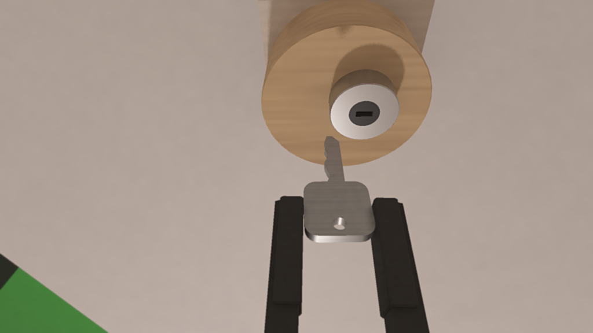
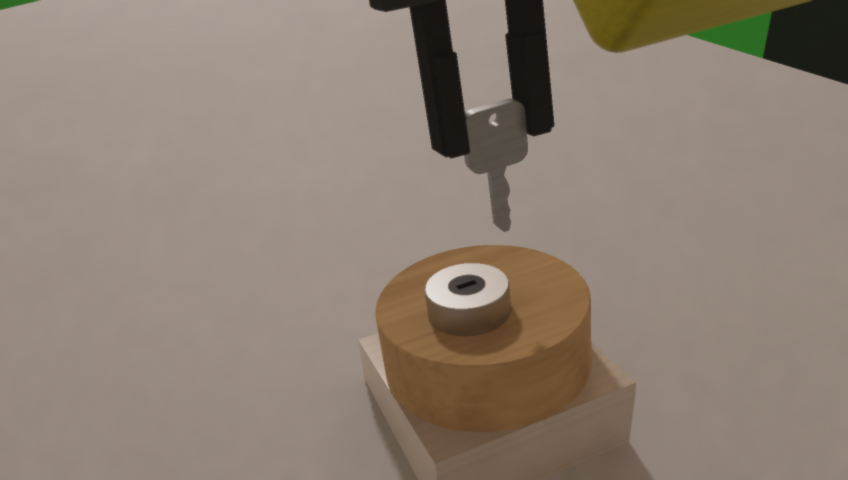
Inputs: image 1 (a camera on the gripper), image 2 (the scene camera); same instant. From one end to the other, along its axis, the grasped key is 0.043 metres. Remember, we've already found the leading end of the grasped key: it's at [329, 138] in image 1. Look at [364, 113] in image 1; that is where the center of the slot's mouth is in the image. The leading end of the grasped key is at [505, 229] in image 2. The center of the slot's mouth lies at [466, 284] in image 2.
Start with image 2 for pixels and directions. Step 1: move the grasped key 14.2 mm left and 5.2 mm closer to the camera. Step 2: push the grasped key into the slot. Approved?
Yes. It's already straight, so go ahead.
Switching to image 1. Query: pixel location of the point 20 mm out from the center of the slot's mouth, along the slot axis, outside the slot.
[370, 146]
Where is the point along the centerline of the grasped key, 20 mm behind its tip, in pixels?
[333, 178]
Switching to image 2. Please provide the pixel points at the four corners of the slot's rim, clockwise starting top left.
[455, 286], [474, 279], [477, 283], [459, 289]
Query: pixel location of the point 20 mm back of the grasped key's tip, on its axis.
[498, 174]
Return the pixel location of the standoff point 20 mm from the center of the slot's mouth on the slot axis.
[461, 232]
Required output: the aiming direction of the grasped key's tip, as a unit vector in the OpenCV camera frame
[0.15, 0.86, 0.50]
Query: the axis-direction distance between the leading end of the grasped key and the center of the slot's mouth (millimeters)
16.7
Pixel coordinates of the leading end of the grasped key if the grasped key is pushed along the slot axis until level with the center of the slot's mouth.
[508, 273]
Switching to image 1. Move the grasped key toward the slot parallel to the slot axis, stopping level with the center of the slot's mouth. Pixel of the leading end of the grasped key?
[327, 112]
